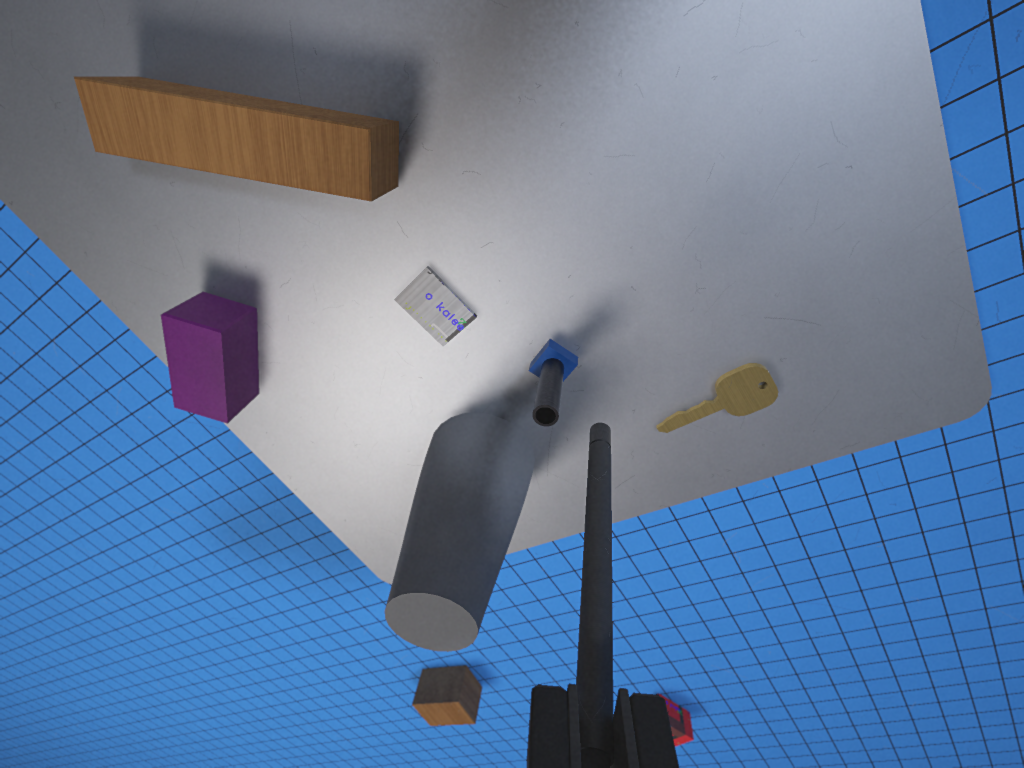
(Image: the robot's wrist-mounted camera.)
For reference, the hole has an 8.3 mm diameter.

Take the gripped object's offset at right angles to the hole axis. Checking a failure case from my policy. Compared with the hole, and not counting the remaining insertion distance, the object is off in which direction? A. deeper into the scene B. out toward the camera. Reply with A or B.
B

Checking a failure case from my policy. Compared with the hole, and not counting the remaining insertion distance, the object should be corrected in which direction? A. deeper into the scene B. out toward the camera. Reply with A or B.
A

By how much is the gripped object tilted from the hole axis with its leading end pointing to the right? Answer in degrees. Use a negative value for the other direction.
1

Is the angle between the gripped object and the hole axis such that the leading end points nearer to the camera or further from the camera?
further

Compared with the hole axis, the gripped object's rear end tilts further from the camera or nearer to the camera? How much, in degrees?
nearer, 2 degrees
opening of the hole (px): (545, 415)
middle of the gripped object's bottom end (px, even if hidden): (600, 429)
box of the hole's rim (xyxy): [535, 407, 555, 424]
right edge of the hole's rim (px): (555, 416)
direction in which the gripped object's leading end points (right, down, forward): [0.17, -0.49, 0.85]
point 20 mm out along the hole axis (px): (540, 446)
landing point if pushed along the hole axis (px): (600, 389)
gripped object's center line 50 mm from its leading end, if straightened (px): (601, 545)
